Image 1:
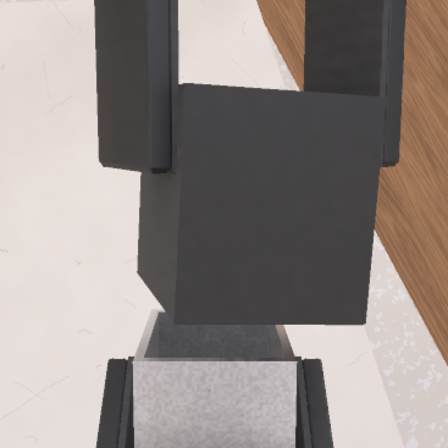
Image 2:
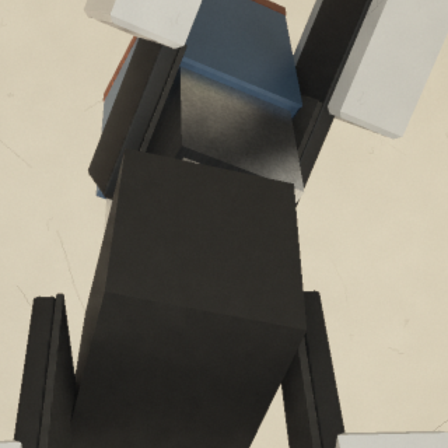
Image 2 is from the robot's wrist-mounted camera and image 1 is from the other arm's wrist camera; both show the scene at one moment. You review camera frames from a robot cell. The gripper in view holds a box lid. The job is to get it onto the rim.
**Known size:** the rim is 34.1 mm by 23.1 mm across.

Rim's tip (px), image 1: [214, 332]
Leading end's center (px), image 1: [237, 297]
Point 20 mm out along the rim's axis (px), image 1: [214, 208]
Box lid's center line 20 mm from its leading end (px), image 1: [245, 170]
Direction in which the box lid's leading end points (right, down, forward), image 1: [-0.05, 0.98, 0.18]
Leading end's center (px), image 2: [182, 251]
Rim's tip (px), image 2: [198, 237]
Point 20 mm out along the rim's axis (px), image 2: [201, 322]
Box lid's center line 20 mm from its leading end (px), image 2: [177, 340]
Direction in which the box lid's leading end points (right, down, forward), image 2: [0.04, -0.65, 0.76]
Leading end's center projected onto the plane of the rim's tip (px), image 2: [182, 227]
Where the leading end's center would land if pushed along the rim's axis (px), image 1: [237, 333]
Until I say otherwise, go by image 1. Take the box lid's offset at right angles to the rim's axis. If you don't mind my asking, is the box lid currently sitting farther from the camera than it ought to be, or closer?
closer
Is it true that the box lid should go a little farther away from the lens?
Yes
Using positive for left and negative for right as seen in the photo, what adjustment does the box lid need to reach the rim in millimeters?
+4 mm
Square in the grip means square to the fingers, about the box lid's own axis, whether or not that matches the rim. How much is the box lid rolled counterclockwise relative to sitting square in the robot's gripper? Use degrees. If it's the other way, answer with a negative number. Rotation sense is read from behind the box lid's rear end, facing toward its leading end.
-14
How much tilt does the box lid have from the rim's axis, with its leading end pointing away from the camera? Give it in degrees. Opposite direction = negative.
0
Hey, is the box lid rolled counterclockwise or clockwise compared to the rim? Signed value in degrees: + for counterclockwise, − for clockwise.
13
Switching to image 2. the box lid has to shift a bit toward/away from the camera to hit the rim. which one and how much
away, 3 mm
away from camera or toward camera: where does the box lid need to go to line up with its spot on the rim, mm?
away from camera, 3 mm
